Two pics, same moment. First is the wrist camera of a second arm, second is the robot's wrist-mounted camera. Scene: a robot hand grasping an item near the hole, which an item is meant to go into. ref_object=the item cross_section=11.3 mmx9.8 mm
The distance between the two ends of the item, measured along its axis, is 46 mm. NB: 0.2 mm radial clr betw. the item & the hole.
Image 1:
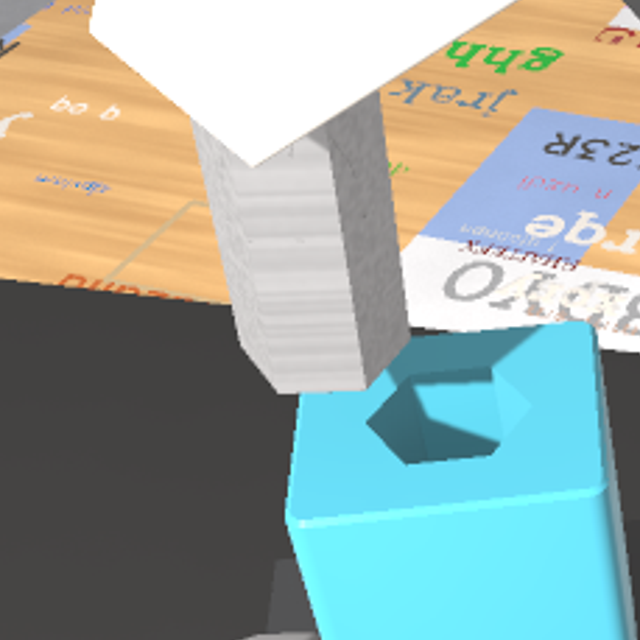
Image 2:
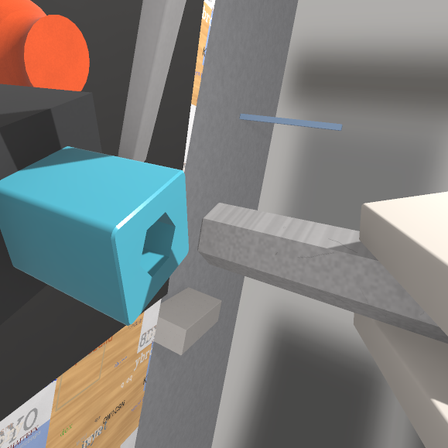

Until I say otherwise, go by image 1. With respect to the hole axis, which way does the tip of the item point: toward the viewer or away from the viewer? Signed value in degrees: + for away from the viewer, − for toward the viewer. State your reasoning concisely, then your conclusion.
If it were straight, the item would be seen about 55° from end-on
It's seen about 48° from end-on
Its tail end leans 55 - 48 = 7° toward the viewer, so its tip points away from the viewer
=> 7
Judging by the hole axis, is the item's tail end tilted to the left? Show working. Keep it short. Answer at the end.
Tip at (327, 346)
10 mm back along its center line: (307, 232)
If it were straight, that would be at (295, 223)
The difference has a component of 10.0 px to the right
At about 16.01 px/mm, that's 10.0 / 16.01 = 0.6 mm
Its tail end leans asin(0.6 / 10) = 3° that way, so its tip points to the left
=> no
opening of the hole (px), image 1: (449, 414)
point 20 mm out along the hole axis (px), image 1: (398, 173)
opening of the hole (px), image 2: (158, 244)
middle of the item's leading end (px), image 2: (212, 232)
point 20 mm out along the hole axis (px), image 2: (272, 284)
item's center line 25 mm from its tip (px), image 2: (371, 275)
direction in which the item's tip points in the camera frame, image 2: [-0.78, -0.12, 0.61]
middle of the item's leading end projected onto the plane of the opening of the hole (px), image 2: (178, 222)
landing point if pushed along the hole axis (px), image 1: (347, 425)
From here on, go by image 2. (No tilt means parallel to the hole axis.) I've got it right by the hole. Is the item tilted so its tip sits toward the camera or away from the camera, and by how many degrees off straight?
Tip away from the camera, 8°
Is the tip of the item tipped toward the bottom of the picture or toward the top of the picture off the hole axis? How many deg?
down, 1°
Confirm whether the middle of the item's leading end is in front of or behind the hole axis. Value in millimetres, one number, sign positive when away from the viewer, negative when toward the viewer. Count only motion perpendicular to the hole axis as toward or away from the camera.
5.2
